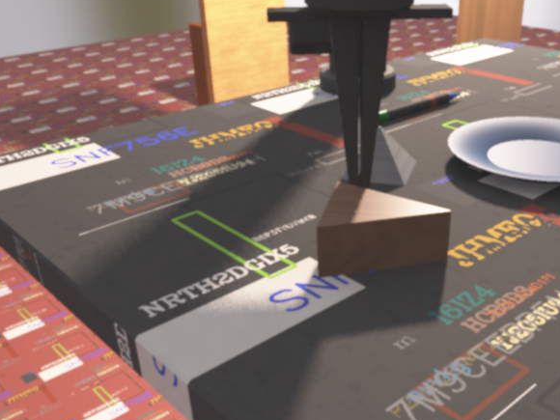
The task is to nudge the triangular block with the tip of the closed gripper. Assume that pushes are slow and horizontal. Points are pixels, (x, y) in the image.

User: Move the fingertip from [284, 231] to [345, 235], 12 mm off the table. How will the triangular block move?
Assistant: It slides along with almost no turn.
